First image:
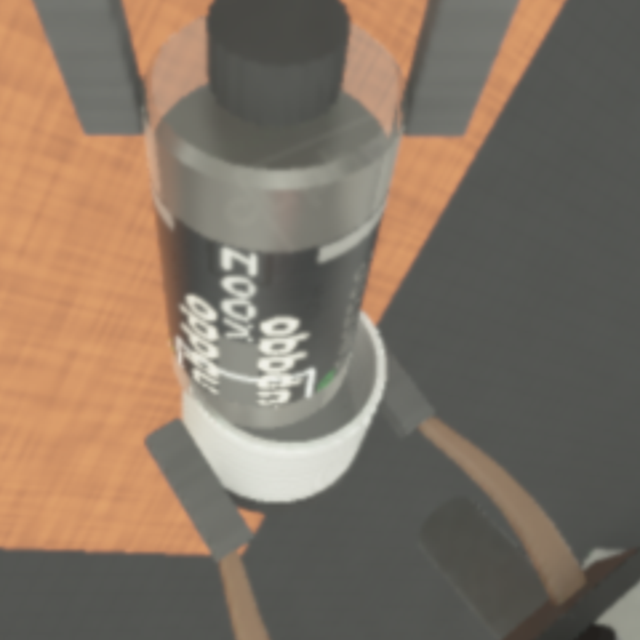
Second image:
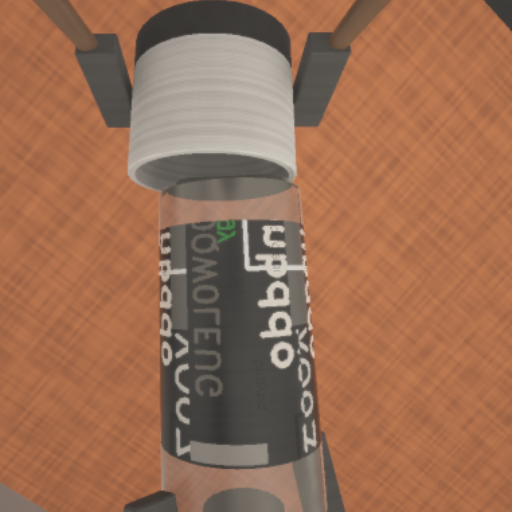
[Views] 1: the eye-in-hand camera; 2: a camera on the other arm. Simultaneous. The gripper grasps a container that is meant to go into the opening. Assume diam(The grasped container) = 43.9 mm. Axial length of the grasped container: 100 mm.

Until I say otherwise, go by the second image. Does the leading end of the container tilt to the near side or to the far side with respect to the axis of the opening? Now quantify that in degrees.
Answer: 2° to the near side

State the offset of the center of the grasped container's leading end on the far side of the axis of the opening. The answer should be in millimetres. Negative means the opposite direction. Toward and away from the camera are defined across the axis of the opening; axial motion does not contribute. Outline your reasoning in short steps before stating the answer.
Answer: The second image: leading end at (228, 188), opening at (211, 178)
The first image: leading end at (259, 349), opening at (285, 355)
Let g be the gap along the axis, d the offset away from the second image's camera, and s the offset to the right in the second image
s ≈ 5.3 mm
In the second image it looks 3.2 mm out along the axis: 0.96 g + 0.28 d - 0.01 s = 3.2
In the first image it looks -6.5 mm across the axis (right is positive): -0.74 d - 0.67 s = -6.5
Solving: g = 2.2 mm, d = 4.0 mm
Answer: 4.0

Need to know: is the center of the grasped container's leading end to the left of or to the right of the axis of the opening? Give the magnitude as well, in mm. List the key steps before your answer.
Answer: Leading end at (228, 188), opening at (211, 178)
Gap along the axis ≈ 2.2 mm
Pushed straight in, it lands at (228, 182)
Its miss has a component of 16.9 px right
Scale that way ≈ 3.21 px/mm
Offset = 16.9 / 3.21 = 5.3 mm
Answer: 5.3 mm right

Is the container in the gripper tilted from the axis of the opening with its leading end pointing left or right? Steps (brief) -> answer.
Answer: Leading end at (228, 188)
50 mm back along its center line: (236, 357)
If it were straight, that would be at (228, 358)
The difference has a component of 8.0 px right
At about 3.5 px/mm, that's 8.0 / 3.5 = 2.3 mm
Its rear end leans asin(2.3 / 50) = 3° that way, so its leading end points left
Answer: left

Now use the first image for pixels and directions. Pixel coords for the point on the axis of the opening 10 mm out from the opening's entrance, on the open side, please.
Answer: (290, 335)

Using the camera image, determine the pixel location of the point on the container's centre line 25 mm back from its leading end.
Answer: (263, 293)

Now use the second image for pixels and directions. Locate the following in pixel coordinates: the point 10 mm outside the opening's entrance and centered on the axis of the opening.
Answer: (211, 210)

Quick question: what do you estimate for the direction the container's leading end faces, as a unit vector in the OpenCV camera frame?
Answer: [-0.03, -0.97, 0.22]

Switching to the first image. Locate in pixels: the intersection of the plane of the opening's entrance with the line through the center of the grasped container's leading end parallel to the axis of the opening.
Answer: (259, 354)

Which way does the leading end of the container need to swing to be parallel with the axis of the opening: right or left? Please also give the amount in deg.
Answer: 3° left

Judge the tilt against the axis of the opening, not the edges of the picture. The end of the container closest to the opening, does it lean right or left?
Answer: It leans right.
